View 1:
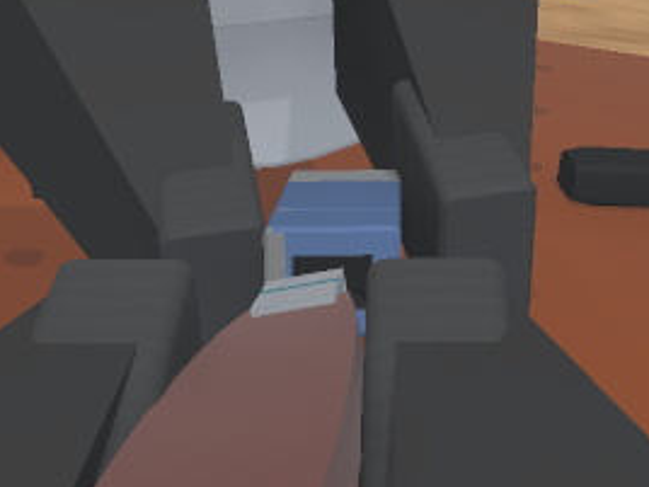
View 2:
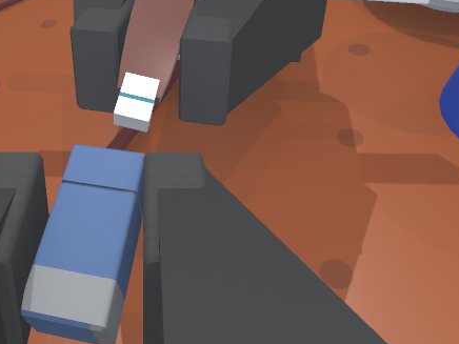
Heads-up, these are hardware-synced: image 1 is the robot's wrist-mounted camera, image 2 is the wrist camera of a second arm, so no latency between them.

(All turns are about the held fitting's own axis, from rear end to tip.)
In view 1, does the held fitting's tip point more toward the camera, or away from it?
away

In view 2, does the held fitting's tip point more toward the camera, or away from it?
toward

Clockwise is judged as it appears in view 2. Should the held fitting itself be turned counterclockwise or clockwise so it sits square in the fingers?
counterclockwise

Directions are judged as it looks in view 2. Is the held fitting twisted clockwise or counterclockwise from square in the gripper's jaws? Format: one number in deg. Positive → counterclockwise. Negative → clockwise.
-10.3
